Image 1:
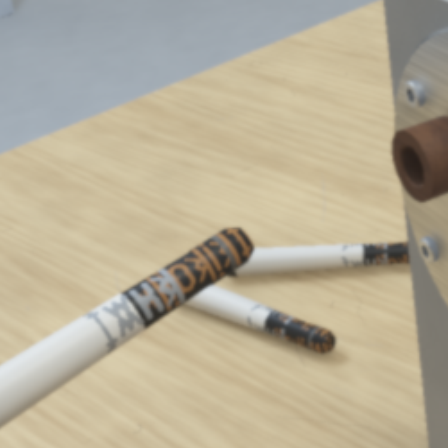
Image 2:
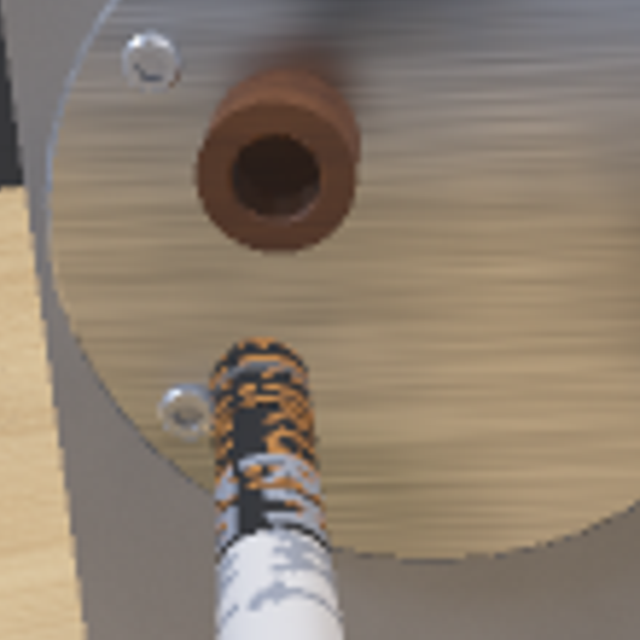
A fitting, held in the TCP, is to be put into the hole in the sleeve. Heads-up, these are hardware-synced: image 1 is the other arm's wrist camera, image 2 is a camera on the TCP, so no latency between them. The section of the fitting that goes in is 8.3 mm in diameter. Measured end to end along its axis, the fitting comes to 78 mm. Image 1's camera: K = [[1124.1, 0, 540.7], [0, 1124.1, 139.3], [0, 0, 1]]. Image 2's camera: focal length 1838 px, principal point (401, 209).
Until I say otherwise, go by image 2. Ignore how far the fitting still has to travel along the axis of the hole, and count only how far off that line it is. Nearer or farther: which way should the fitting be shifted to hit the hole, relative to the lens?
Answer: Nearer
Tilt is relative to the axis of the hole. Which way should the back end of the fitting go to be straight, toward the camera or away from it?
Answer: Toward the camera, by 7.9°.
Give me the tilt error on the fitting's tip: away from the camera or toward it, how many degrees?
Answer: Toward the camera, 7.9°
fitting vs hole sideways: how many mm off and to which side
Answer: 2.2 mm, right
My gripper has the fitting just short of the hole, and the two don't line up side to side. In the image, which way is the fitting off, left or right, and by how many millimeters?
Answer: Right, 2.2 mm
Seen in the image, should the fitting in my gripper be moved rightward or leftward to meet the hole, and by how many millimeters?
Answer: Leftward, 2.2 mm
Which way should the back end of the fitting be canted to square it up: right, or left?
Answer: It should be canted left.
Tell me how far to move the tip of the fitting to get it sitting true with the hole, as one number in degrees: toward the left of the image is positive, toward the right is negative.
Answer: -9.4°
